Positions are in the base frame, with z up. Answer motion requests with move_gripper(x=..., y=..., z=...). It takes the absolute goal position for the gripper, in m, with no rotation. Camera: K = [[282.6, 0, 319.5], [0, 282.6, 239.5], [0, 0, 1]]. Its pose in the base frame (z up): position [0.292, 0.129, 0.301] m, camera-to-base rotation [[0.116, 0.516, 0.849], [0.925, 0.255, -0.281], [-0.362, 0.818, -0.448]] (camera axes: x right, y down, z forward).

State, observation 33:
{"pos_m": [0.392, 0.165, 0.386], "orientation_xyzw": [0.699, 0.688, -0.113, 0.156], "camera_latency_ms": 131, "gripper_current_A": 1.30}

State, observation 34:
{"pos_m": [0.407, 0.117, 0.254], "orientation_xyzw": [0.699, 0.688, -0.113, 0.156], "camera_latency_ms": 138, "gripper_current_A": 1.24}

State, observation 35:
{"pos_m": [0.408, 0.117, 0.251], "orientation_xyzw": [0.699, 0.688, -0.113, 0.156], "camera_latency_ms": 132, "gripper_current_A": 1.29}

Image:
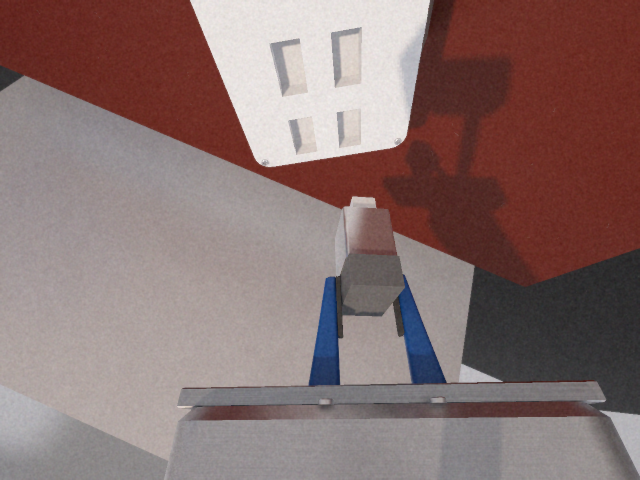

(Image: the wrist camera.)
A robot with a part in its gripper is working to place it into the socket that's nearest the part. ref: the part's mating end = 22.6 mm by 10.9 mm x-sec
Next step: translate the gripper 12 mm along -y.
move_gripper(x=0.408, y=0.105, z=0.251)
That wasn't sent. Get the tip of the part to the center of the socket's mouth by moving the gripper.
move_gripper(x=0.404, y=0.094, z=0.196)
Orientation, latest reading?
[0.699, 0.688, -0.113, 0.156]
